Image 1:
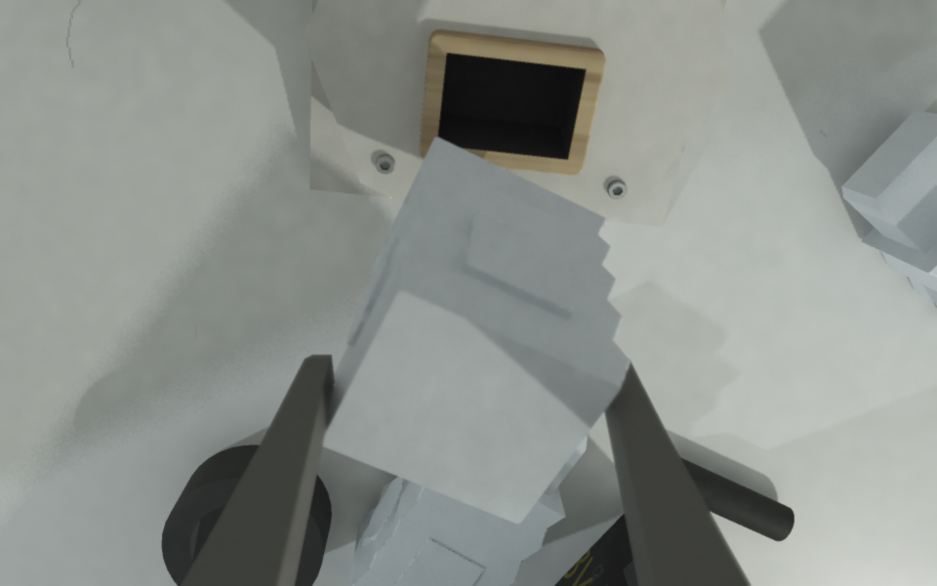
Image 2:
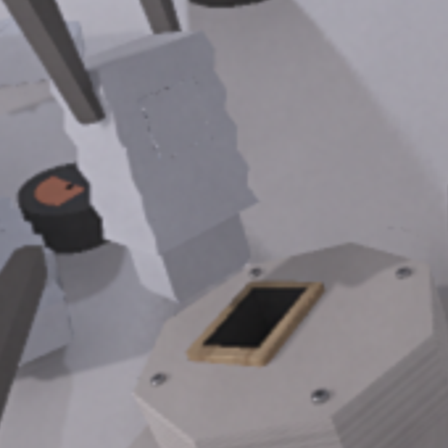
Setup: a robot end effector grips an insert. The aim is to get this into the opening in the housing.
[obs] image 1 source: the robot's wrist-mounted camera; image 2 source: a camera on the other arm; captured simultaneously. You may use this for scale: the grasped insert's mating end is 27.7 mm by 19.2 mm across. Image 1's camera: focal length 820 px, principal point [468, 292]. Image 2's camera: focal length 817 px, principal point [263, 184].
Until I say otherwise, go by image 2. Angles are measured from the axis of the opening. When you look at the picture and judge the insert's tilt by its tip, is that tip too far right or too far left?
The tip is too far left.
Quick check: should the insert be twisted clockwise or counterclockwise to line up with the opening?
counterclockwise
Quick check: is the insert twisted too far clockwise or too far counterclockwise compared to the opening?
clockwise
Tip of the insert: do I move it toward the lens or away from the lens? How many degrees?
Away from the lens, 2°
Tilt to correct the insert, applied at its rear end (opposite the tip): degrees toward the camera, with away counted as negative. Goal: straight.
2°
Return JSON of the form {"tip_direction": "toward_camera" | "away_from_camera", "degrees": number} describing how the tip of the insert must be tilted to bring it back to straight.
{"tip_direction": "away_from_camera", "degrees": 2}
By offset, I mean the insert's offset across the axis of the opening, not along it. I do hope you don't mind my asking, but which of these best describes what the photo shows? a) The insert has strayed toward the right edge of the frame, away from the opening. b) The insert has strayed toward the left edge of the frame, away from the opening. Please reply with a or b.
b
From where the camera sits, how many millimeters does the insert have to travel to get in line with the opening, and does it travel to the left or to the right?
10.7 mm, to the right
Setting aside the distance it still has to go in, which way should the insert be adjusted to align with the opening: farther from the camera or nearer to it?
Nearer
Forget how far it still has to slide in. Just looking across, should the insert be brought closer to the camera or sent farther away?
closer
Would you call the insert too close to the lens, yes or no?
No
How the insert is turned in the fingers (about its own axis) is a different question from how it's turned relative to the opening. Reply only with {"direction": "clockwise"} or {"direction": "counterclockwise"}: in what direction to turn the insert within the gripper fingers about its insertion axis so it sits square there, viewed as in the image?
{"direction": "counterclockwise"}
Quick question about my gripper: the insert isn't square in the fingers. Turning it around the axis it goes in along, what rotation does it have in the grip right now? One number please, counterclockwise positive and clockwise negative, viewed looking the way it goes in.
-25°
